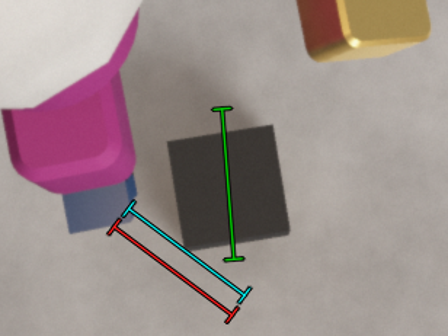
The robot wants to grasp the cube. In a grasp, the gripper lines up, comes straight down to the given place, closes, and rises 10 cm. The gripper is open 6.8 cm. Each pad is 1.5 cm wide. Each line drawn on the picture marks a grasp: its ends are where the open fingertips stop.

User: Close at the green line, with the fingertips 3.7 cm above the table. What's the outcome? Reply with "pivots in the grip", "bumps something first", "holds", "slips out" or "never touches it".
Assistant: holds
